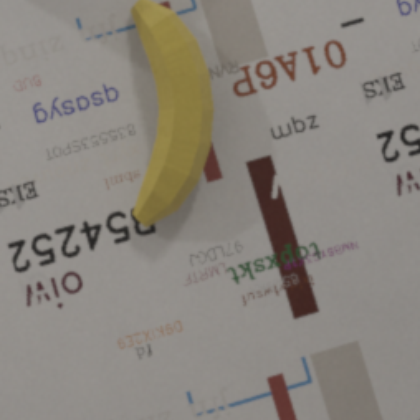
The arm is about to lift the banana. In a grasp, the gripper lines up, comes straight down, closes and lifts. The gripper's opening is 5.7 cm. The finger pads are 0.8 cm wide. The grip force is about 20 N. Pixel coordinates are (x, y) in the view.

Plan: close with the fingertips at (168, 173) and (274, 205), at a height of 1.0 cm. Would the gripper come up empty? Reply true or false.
true
